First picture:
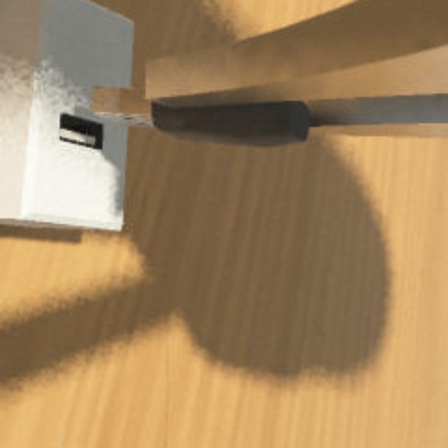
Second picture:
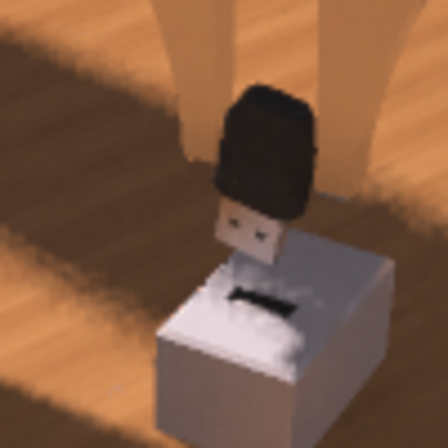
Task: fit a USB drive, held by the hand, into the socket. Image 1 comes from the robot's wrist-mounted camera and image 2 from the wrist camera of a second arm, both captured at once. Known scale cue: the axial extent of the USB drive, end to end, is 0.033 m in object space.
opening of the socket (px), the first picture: (82, 132)
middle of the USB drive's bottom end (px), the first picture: (107, 106)
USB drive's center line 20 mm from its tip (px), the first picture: (217, 113)
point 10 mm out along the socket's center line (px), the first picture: (126, 129)
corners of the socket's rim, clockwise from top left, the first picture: (60, 111), (104, 124), (102, 150), (58, 140)
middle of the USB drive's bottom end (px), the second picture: (248, 245)
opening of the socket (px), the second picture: (261, 303)
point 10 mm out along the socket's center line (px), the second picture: (263, 257)
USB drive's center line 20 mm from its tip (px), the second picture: (266, 161)
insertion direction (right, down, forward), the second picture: [0.06, 0.78, 0.62]
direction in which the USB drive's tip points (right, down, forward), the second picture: [-0.03, 0.66, 0.75]
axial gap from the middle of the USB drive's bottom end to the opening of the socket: 9 mm
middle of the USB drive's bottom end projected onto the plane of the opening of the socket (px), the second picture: (247, 286)
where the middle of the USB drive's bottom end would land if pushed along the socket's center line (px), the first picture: (67, 109)

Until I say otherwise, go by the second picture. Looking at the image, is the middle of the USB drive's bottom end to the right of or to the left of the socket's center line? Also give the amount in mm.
3 mm left

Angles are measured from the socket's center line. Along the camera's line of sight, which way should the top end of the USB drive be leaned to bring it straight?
Away from the camera

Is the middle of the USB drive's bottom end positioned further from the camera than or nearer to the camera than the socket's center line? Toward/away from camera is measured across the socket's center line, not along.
further

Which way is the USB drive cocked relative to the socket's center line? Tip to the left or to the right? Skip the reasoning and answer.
left

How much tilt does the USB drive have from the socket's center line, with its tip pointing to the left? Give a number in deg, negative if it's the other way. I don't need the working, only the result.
7
